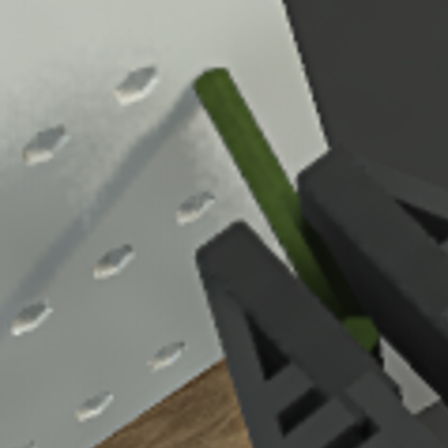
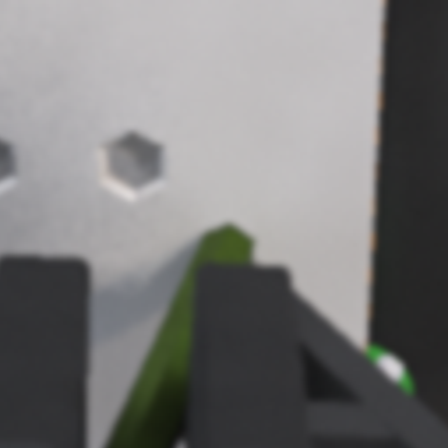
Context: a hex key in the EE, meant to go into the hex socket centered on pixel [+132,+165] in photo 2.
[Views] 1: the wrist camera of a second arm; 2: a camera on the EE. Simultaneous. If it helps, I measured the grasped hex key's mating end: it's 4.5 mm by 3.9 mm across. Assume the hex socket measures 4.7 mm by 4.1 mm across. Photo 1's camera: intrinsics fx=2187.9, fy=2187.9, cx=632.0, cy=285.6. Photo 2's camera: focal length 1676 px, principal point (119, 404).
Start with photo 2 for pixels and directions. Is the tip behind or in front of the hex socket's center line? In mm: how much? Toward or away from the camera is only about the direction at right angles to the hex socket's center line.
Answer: behind, 4.8 mm

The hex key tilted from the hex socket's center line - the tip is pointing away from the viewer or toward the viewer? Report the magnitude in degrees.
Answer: toward, 2°

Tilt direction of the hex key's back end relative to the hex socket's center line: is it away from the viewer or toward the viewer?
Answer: away

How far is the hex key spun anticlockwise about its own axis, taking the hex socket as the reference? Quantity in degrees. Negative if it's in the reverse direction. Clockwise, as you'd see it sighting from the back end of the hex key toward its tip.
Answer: -4

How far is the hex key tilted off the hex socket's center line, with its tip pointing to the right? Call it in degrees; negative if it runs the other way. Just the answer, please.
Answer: 8
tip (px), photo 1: (209, 78)
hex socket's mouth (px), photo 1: (137, 85)
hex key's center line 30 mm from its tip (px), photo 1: (337, 306)
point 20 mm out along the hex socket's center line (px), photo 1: (247, 225)
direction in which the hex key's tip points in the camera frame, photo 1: [-0.50, -0.80, 0.33]
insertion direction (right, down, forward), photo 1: [-0.61, -0.73, 0.30]
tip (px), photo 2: (229, 246)
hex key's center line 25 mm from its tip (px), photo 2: (149, 430)
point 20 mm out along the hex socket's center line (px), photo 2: (97, 300)
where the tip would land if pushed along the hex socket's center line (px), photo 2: (229, 244)
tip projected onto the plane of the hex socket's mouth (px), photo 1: (207, 75)

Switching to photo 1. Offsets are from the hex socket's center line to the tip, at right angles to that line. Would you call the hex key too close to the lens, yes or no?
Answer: No

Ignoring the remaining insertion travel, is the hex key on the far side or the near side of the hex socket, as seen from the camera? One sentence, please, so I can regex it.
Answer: It is on the far side.
